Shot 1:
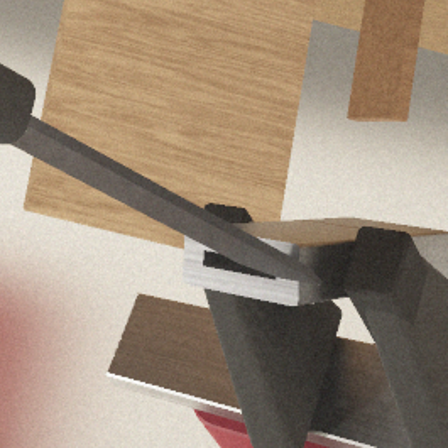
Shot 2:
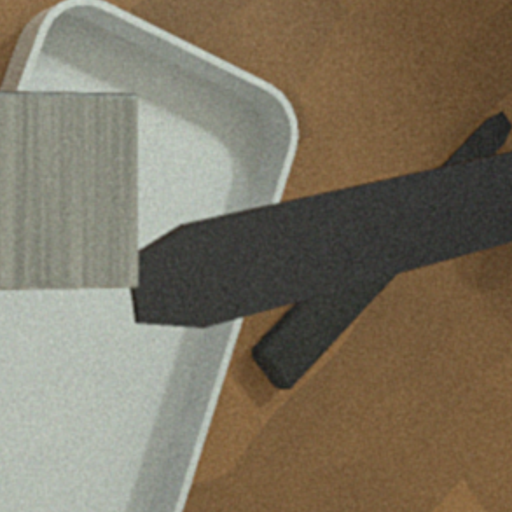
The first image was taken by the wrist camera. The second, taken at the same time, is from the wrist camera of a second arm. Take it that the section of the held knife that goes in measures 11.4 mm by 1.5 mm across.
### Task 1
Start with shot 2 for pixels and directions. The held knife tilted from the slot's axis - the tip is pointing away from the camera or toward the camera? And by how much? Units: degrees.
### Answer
toward, 18 deg
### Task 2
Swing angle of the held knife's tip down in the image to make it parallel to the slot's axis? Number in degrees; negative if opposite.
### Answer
-10
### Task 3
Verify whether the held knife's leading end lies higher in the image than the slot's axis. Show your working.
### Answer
Tip at (132, 291), slot at (123, 190)
Gap along the axis ≈ 0.8 mm
Pushed straight in, it lands at (124, 291)
Its miss has a component of 100.9 px down in the image
Scale that way ≈ 9.63 px/mm
Offset = 100.9 / 9.63 = 10.5 mm
So: no
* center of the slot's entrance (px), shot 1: (239, 264)
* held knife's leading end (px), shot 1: (300, 279)
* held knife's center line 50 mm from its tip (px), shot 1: (102, 173)
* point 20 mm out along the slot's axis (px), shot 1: (179, 271)
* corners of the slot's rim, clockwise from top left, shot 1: (203, 250), (276, 263), (276, 280), (202, 266)
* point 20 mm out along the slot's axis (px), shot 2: (301, 190)
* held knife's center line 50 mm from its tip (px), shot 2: (454, 210)
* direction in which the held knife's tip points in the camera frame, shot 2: [-0.85, 0.16, -0.51]
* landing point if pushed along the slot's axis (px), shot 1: (303, 279)
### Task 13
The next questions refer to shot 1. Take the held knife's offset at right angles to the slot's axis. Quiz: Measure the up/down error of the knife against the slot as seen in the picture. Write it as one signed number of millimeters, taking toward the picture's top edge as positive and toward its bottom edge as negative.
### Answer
-3.4 mm
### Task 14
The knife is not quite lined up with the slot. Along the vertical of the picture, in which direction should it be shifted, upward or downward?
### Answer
Upward
